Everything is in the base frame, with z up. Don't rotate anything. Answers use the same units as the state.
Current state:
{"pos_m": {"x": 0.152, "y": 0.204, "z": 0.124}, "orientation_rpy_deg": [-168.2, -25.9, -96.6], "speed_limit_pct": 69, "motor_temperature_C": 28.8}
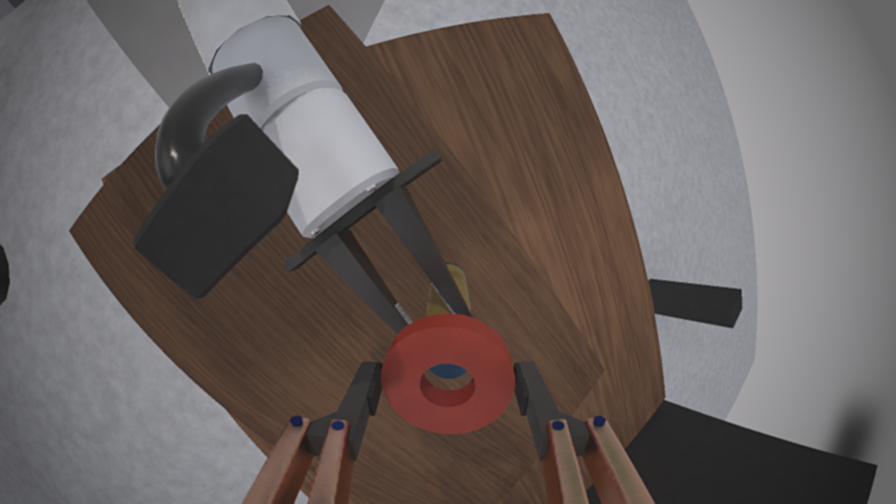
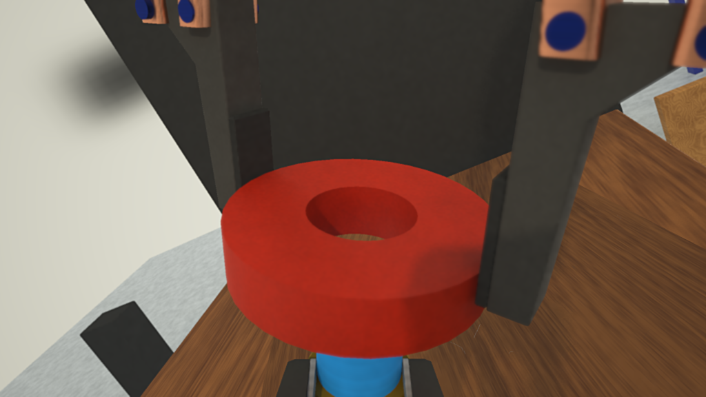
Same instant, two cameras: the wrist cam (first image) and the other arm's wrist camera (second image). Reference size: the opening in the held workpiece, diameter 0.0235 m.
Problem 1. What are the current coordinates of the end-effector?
{"x": 0.152, "y": 0.204, "z": 0.124}
